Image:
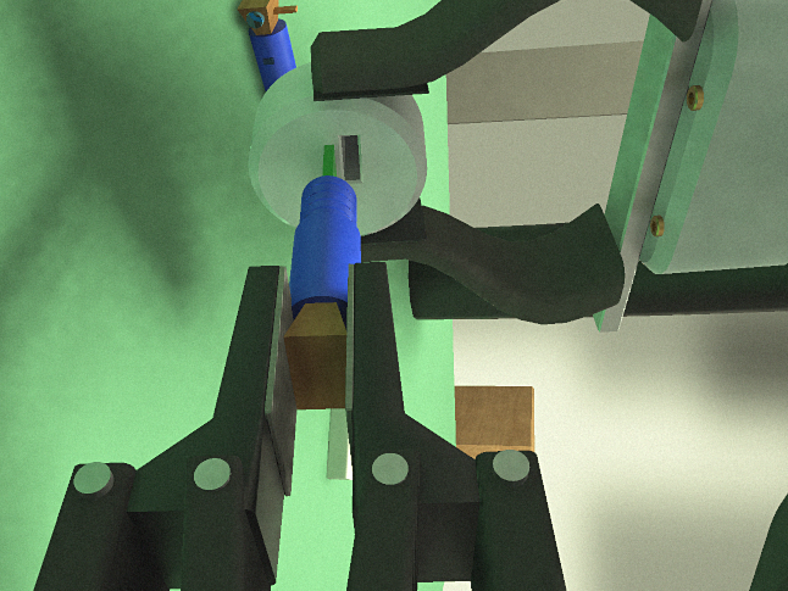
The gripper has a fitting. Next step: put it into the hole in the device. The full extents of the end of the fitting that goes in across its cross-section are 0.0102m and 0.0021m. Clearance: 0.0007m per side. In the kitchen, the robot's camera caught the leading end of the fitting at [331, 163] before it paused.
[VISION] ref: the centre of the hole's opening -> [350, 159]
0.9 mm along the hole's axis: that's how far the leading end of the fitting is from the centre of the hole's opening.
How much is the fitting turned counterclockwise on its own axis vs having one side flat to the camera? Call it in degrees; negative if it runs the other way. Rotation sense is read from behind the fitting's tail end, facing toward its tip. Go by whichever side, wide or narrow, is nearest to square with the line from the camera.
7
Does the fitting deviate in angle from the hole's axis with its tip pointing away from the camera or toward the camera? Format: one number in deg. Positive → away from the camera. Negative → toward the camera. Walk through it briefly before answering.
If it were straight, the fitting would be seen about 37° from end-on
It's seen about 37° from end-on
Its tail end leans 37 - 37 = 0°
Final answer: 0
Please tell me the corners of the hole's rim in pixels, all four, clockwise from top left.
[340, 137], [357, 136], [360, 181], [344, 182]
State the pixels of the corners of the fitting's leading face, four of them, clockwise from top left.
[324, 144], [334, 144], [337, 181], [328, 182]
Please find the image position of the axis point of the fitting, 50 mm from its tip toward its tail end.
[322, 342]
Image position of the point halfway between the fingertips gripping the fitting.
[323, 312]
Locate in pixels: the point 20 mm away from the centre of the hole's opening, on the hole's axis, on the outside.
[349, 221]
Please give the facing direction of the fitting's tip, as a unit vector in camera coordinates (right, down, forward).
[-0.01, -0.73, 0.68]
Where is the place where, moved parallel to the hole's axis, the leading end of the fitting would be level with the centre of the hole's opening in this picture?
[331, 161]
